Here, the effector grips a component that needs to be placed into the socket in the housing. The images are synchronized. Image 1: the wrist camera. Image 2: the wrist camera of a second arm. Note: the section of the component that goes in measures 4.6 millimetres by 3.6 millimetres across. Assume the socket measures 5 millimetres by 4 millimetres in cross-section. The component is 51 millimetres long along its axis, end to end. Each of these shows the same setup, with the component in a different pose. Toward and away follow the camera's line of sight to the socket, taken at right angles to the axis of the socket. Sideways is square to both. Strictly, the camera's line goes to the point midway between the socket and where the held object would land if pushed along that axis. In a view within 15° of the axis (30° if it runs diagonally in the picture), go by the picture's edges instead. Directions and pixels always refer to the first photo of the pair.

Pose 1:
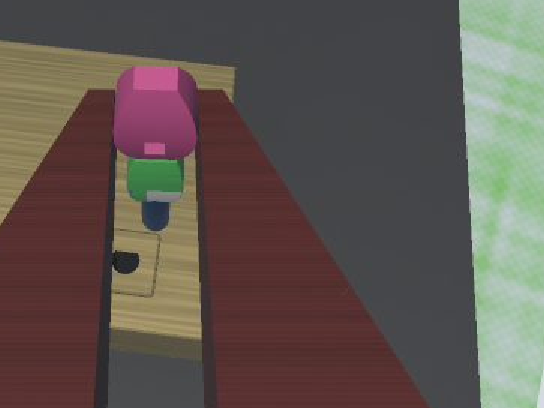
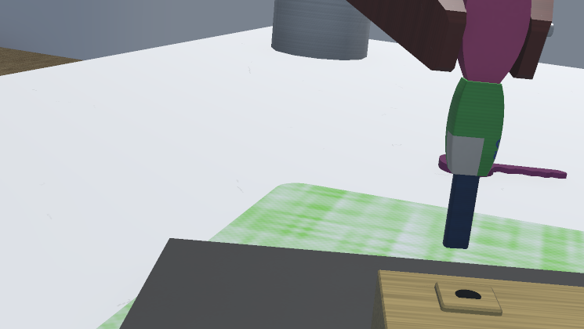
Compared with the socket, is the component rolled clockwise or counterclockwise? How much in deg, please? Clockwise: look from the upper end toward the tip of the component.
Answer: 4.9° counterclockwise
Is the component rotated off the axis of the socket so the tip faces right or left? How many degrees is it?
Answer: 0.5° right
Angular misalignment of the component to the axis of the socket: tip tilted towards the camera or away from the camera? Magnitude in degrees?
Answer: 0.3° away
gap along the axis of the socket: 11.2 mm

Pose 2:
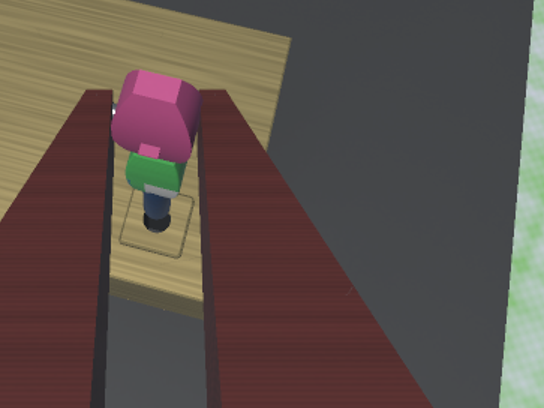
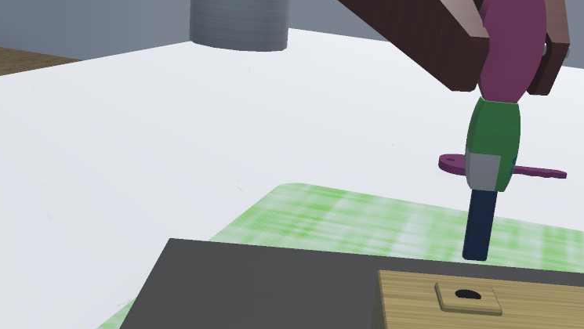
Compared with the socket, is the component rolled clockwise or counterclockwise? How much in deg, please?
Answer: 0.0°
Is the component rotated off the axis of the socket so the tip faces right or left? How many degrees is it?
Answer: 0.3° left
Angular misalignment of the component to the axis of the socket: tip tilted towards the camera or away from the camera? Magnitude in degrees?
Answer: 0.1° towards
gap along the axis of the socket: 7.6 mm

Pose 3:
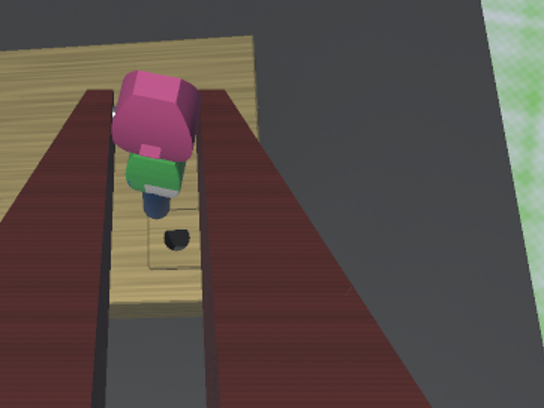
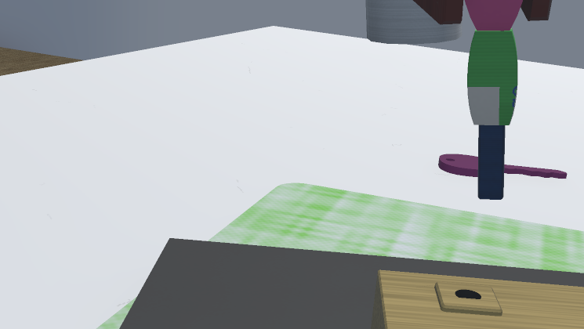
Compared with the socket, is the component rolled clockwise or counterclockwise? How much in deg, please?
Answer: 12.1° clockwise
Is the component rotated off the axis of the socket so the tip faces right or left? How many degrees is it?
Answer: 7.6° left
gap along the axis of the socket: 19.6 mm

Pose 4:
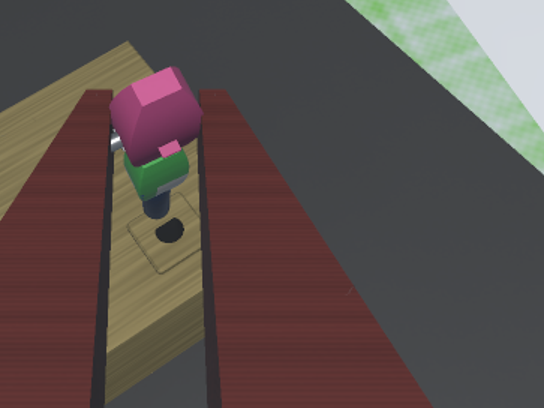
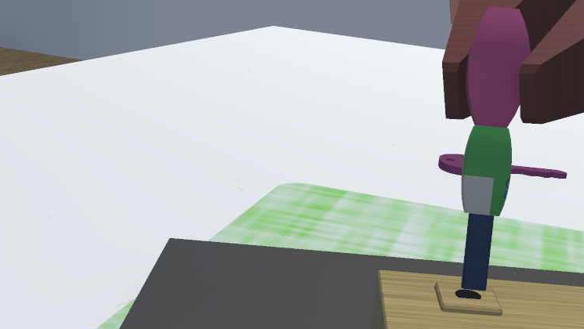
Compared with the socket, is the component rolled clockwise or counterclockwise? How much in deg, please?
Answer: 6.8° clockwise
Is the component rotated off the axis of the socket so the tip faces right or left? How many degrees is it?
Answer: 4.5° left
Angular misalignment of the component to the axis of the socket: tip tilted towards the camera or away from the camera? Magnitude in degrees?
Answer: 15.5° away
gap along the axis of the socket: 2.9 mm

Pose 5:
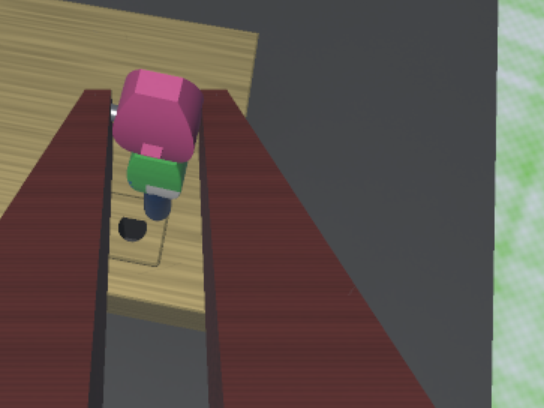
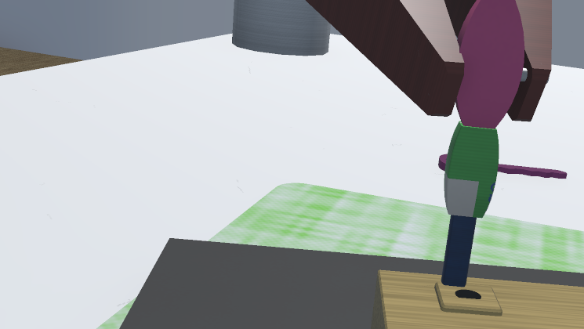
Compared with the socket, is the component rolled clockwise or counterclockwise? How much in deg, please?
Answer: 2.3° clockwise
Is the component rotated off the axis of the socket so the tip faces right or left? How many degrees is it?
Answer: 0.0°
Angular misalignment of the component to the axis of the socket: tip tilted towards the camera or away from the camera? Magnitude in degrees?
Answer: 0.0°
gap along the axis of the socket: 3.4 mm
